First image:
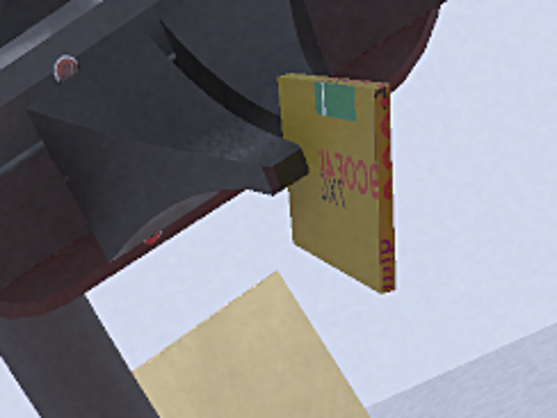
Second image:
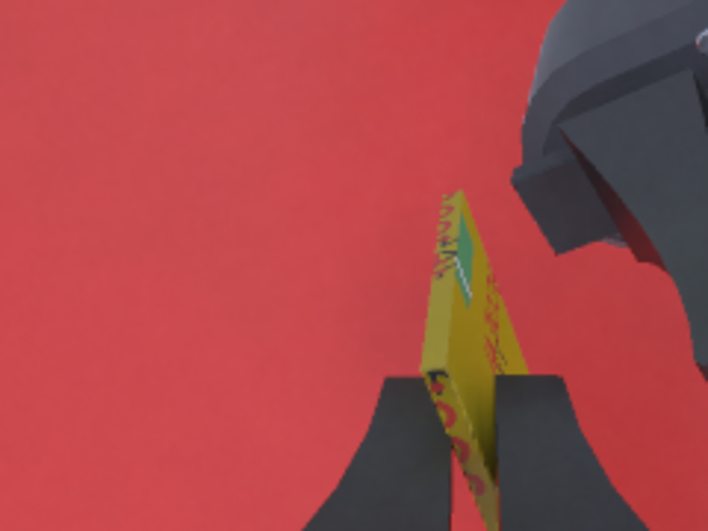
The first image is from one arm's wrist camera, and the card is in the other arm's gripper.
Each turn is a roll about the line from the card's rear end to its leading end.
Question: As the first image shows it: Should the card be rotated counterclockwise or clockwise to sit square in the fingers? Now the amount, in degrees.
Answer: Counterclockwise, 18°
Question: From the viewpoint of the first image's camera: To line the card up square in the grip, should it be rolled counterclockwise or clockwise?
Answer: Counterclockwise
